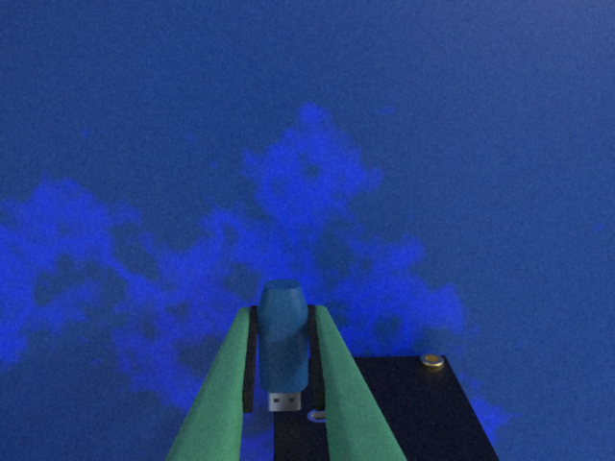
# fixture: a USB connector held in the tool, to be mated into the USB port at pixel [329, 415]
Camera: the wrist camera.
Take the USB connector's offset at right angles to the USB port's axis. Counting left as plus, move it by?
-11.2 mm
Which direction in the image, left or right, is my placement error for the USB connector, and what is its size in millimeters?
Left, 11.2 mm
